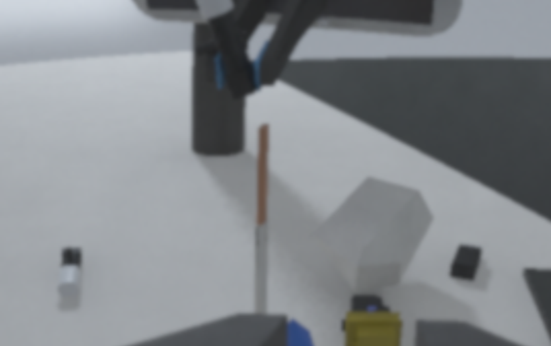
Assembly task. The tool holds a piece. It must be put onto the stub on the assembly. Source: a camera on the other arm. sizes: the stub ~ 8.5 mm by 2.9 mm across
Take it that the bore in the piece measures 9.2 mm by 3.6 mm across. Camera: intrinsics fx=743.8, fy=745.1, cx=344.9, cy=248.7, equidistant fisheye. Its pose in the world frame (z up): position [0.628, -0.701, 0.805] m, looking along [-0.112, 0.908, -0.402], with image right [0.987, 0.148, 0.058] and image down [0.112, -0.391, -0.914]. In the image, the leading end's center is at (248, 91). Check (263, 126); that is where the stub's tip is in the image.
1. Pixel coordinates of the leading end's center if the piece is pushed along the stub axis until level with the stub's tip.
(247, 123)
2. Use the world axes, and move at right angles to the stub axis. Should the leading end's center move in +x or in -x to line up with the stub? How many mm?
+x, 6.6 mm
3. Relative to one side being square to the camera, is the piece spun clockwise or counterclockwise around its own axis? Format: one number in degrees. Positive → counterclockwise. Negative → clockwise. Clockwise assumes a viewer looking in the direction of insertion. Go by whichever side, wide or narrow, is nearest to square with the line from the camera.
-20
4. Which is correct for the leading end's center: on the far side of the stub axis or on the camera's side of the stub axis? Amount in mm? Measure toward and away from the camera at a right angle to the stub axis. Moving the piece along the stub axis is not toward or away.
Can't tell exactly from this view: somewhere between 5.0 mm to the camera's side and 8.0 mm to the far side. A closer look or another angle would help.
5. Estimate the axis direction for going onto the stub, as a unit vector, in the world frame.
[0.00, 0.00, -1.00]
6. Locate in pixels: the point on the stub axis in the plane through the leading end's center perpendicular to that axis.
(264, 93)
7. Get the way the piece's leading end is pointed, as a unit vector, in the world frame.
[0.35, 0.11, -0.93]
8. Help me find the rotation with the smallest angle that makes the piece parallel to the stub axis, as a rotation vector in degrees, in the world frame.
[-6, 21, 0]
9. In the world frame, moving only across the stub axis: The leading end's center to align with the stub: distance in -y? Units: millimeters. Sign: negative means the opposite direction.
1.5
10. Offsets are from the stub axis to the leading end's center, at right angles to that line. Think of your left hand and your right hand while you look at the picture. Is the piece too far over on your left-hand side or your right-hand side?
It's too far over on the left-hand side.
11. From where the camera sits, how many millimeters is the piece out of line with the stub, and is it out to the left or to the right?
6.0 mm, to the left
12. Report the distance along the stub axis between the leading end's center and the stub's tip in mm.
12.4 mm
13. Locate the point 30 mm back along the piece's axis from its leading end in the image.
(220, 17)
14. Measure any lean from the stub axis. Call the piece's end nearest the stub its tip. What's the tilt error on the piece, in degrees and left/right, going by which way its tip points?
22° right
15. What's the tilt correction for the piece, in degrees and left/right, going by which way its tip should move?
22° left
